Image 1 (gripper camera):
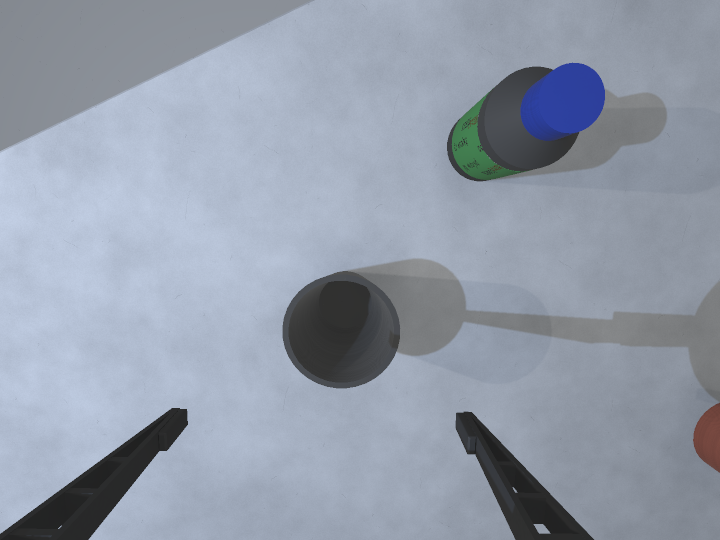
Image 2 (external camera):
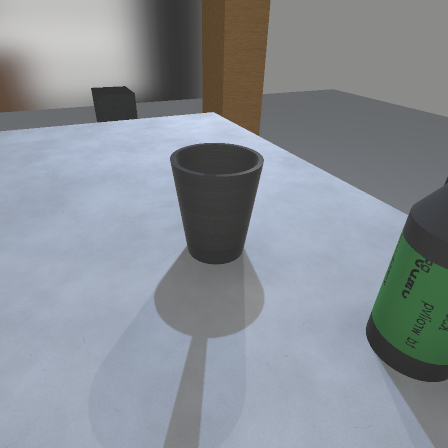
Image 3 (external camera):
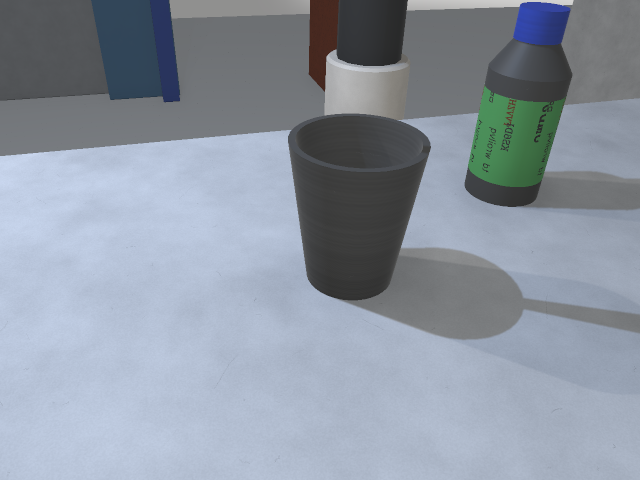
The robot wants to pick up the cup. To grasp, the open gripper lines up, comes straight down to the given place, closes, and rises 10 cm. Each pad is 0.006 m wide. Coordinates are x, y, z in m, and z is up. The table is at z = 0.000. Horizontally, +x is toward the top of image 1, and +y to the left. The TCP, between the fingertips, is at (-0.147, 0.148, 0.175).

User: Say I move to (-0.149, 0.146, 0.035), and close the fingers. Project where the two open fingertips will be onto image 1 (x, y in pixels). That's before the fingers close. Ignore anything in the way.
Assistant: (280, 311) and (407, 313)

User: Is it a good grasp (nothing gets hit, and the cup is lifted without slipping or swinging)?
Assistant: Yes

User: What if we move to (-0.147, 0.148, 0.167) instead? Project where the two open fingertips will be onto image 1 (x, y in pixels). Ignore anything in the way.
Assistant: (198, 403) and (449, 406)

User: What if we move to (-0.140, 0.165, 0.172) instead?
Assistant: (139, 392) and (403, 396)

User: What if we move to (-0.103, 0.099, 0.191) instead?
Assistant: (340, 291) and (660, 296)

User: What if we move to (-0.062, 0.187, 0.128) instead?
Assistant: (128, 159) and (339, 163)

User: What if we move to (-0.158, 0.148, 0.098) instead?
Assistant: (253, 360) and (417, 363)

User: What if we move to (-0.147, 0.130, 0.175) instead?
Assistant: (246, 416) and (512, 420)

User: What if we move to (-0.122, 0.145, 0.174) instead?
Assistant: (196, 341) and (468, 345)
